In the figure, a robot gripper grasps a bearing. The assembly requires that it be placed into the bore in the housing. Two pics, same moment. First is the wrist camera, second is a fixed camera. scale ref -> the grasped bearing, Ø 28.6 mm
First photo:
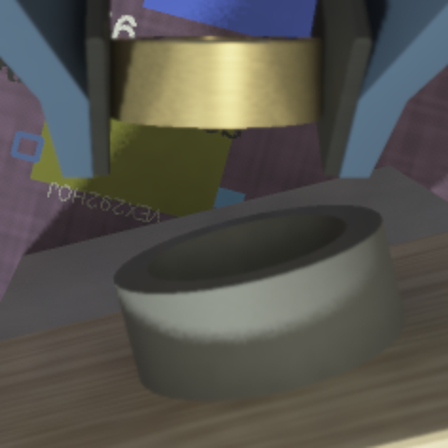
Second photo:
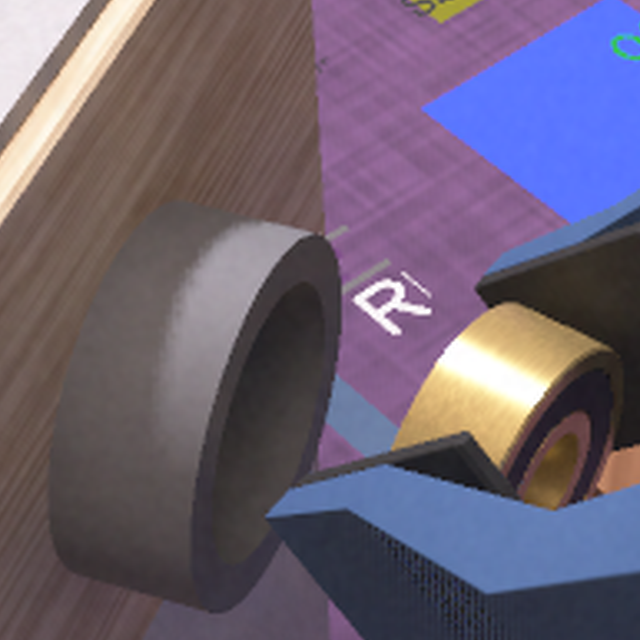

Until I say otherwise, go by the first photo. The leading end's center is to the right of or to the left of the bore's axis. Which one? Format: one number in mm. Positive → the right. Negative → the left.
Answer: +0.1

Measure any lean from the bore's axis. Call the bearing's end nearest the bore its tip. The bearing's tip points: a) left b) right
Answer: a

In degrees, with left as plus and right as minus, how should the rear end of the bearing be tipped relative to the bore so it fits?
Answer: +14°

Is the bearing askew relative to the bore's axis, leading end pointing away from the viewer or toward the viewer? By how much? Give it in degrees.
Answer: 1° toward

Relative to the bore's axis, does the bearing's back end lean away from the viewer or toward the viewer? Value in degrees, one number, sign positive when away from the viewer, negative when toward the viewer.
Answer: +1

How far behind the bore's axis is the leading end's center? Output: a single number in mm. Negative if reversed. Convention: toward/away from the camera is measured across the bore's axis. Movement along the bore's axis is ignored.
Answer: -5.2
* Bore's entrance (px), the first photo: [245, 245]
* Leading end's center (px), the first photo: [214, 116]
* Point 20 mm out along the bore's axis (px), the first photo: [212, 110]
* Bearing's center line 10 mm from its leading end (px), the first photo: [215, 43]
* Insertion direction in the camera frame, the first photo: [0.24, 0.96, 0.11]
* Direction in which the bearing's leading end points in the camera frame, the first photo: [0.00, 0.99, 0.11]
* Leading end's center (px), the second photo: [456, 437]
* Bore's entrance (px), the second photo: [270, 423]
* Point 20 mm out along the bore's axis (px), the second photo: [458, 473]
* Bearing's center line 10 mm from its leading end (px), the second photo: [543, 481]
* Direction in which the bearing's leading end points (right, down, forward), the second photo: [-0.85, -0.38, 0.36]
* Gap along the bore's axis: 19.8 mm
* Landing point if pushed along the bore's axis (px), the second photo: [268, 387]
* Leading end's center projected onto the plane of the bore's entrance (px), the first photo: [248, 254]

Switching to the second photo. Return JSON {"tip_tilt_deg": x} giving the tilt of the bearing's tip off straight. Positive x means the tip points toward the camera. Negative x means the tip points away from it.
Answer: {"tip_tilt_deg": -9}

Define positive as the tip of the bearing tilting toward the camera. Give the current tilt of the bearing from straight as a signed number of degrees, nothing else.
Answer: -9
